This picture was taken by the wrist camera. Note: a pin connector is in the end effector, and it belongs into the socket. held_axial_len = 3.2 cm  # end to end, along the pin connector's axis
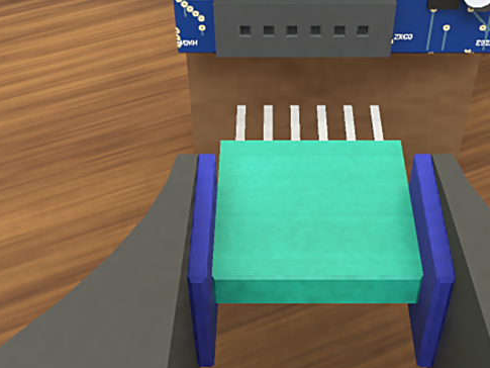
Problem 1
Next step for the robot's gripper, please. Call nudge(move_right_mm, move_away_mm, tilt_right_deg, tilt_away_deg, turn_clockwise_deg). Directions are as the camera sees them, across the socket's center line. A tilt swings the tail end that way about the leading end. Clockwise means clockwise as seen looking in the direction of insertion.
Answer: nudge(0.0, 0.0, 0, 0, 0)
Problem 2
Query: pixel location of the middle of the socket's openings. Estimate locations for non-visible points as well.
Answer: [303, 31]
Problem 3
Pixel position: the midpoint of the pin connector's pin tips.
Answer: [307, 109]
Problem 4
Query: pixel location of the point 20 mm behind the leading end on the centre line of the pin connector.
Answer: [313, 214]
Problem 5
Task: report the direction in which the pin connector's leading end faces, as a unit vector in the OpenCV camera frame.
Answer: [0.00, -0.74, 0.68]
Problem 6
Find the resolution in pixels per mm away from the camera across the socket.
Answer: 6.0
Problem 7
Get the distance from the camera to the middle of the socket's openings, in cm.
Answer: 12.4 cm
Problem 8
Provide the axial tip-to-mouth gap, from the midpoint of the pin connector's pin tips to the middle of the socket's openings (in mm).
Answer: 19
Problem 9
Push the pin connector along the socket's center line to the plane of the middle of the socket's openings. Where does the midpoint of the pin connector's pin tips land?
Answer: [303, 31]
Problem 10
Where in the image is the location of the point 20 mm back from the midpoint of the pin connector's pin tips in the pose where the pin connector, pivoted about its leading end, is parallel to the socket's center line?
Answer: [312, 214]
